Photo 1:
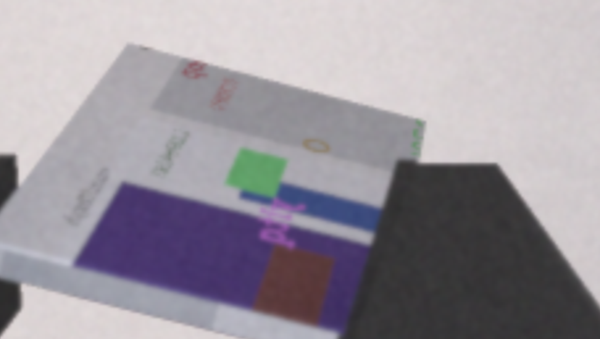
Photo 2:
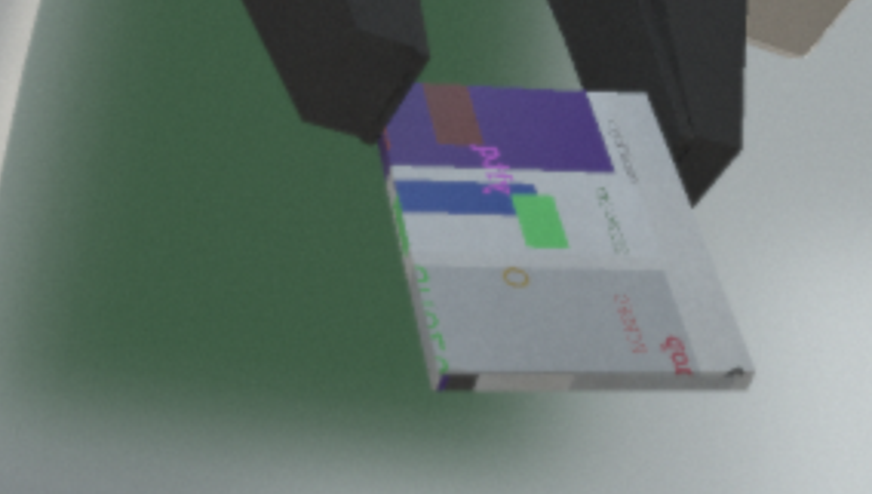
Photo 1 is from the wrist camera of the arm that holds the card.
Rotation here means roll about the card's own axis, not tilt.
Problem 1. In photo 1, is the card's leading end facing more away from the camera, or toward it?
Away

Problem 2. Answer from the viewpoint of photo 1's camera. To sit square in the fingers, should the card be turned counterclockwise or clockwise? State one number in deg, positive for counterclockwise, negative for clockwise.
+15.5
